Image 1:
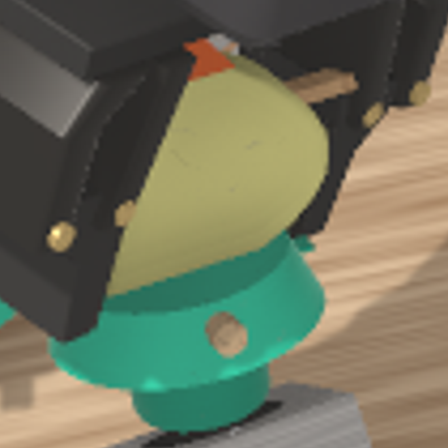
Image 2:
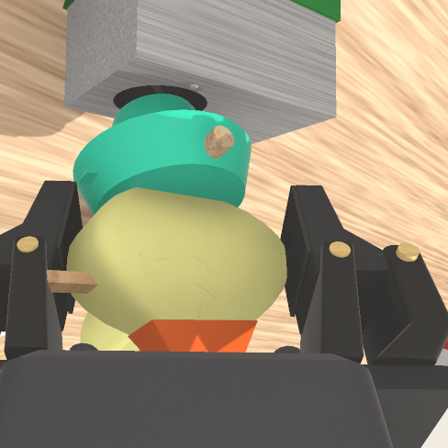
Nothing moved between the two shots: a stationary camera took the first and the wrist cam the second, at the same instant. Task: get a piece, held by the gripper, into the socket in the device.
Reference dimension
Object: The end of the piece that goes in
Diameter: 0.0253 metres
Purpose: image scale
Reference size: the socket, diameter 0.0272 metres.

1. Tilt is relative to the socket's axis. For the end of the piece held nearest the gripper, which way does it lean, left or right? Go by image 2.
right
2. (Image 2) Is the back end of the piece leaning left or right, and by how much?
Right, 10°
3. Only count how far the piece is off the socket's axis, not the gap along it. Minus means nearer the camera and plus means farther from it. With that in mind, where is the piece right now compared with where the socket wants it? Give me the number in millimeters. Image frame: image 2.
+1.7 mm
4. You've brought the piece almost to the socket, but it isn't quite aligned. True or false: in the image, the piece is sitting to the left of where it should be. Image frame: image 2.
True
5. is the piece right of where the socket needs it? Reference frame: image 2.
no
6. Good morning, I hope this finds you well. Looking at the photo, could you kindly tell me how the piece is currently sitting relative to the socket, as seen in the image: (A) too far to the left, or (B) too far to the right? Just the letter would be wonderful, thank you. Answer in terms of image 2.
A
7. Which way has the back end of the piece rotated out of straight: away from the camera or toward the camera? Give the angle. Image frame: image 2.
Toward the camera, 20°
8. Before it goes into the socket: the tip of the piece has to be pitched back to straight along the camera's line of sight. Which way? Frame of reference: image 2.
Toward the lens
